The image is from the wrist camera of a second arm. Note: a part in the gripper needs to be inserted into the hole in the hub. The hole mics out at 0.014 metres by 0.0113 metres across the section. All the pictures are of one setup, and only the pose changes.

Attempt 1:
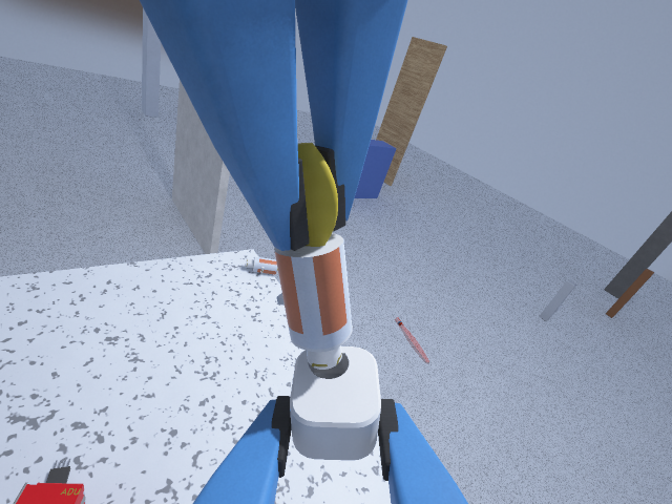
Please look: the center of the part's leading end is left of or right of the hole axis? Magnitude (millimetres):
left, 1.3 mm
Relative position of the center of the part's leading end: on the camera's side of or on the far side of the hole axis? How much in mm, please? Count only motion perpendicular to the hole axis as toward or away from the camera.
far side, 0.8 mm
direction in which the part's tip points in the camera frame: [0.10, 0.92, 0.38]

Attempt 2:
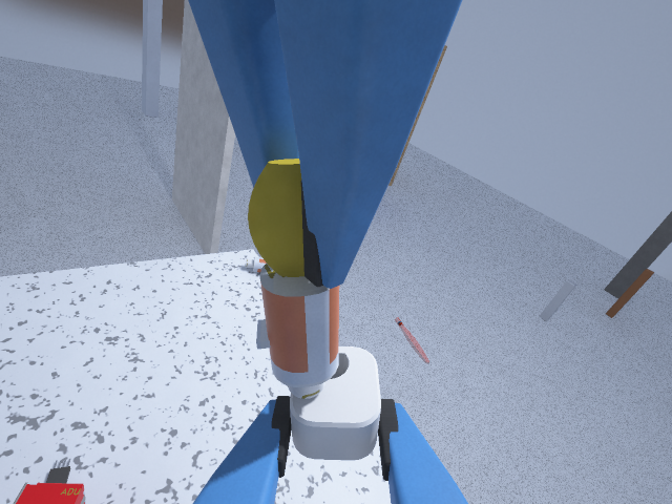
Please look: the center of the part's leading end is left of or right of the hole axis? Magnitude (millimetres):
left, 7.6 mm
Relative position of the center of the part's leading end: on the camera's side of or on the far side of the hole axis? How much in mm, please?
camera's side, 9.6 mm
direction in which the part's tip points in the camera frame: [-0.01, 0.86, 0.51]

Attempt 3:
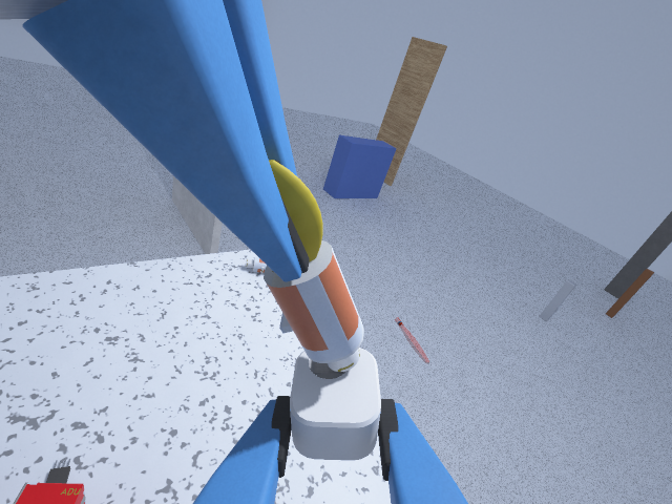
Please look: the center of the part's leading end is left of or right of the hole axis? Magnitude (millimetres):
right, 5.2 mm
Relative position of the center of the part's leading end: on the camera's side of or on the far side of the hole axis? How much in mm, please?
far side, 0.3 mm
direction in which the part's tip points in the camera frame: [0.31, 0.78, 0.54]

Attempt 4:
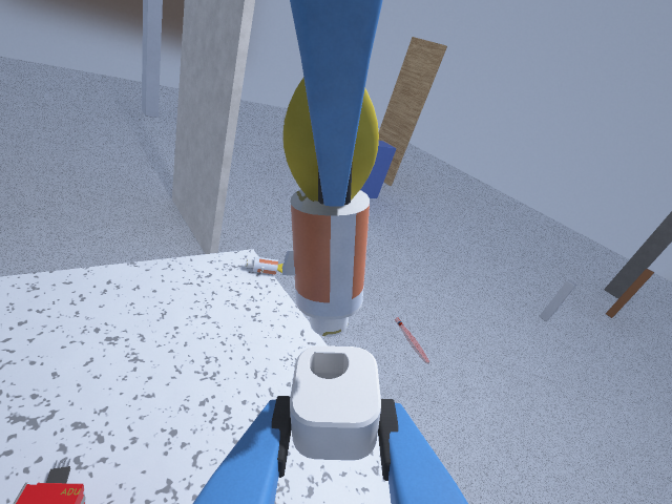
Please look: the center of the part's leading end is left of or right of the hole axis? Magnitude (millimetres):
0.0 mm
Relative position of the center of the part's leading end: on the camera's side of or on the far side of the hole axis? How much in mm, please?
0.0 mm
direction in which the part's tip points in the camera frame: [-0.02, 0.86, 0.52]

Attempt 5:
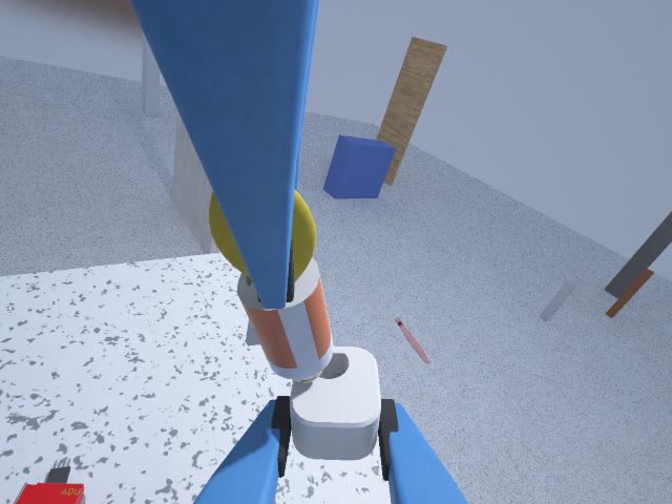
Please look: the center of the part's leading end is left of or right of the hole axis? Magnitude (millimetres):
left, 7.8 mm
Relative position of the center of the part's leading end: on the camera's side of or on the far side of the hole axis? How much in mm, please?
camera's side, 4.5 mm
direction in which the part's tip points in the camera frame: [0.10, 0.73, 0.67]

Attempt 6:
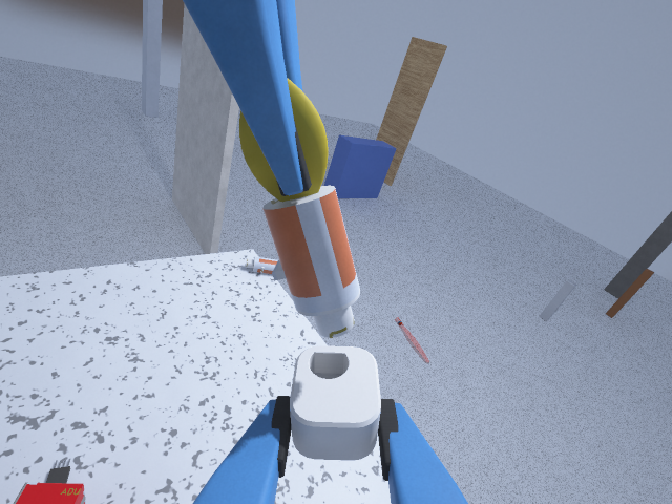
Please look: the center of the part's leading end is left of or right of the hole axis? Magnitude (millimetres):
right, 2.4 mm
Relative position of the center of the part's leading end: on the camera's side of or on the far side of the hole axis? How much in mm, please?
camera's side, 1.4 mm
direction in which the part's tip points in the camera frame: [0.24, 0.91, 0.35]

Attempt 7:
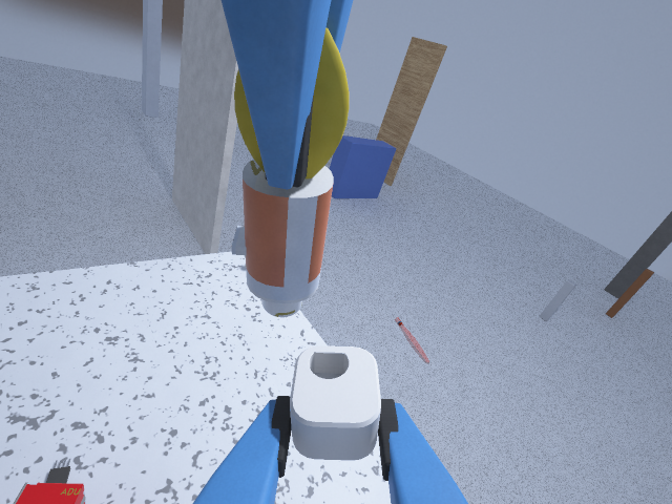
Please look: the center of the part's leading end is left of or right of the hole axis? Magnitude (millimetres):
left, 14.5 mm
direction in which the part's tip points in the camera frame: [-0.13, 0.77, 0.63]

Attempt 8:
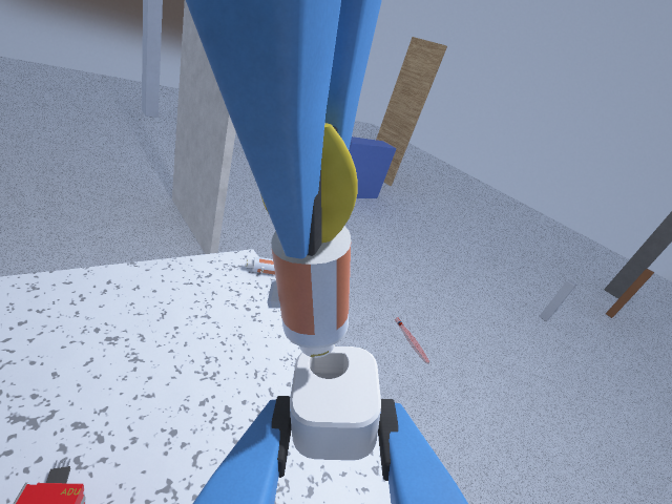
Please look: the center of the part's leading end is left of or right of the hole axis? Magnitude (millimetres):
left, 4.0 mm
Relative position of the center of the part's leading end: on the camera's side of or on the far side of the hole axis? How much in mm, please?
camera's side, 0.2 mm
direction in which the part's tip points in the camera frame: [0.00, 0.78, 0.62]
